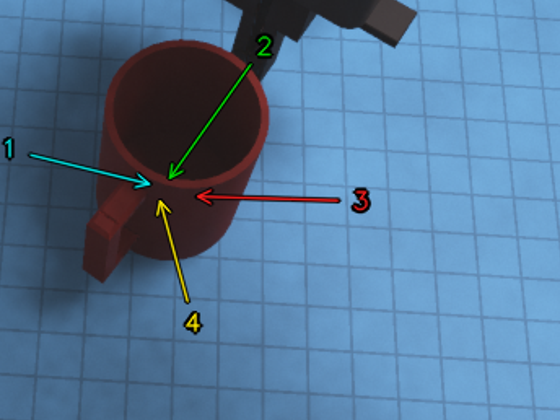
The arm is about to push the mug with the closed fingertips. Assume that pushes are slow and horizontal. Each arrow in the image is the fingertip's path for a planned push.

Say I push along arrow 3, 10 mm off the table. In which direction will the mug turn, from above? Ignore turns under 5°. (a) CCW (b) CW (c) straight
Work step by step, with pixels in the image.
The push goes from [338, 200] to [197, 196].
In the image, it goes mostly left.
The center of mass is at [166, 170]. Projected to the push's height, it's at [160, 195].
The push's line passes through the center of mass.
Pushing left, through the center of mass, slides it with almost no turn.
Answer: c
